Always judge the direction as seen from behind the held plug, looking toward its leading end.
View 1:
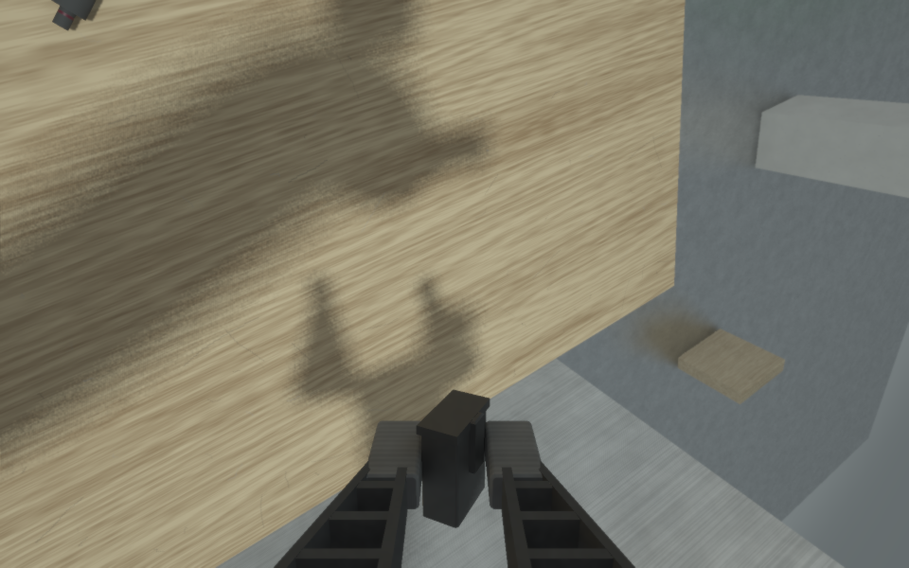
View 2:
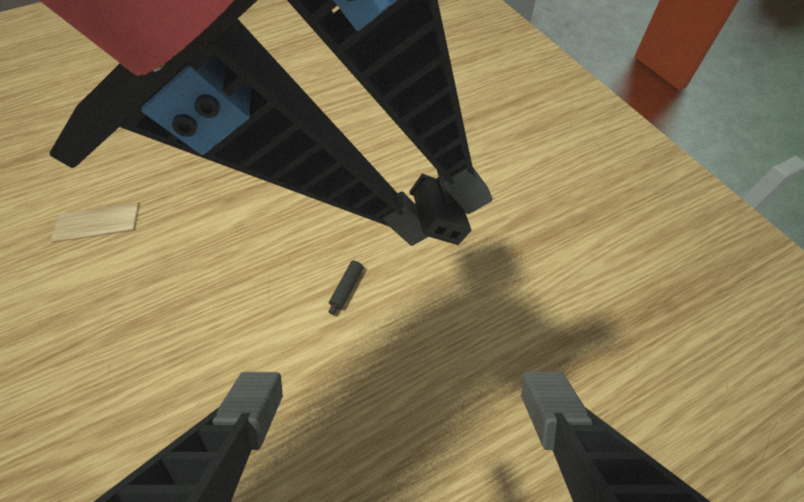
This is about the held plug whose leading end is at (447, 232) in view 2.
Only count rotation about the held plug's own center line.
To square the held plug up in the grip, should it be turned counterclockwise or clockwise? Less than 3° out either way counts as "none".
Counterclockwise
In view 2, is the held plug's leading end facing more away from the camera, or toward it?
Toward
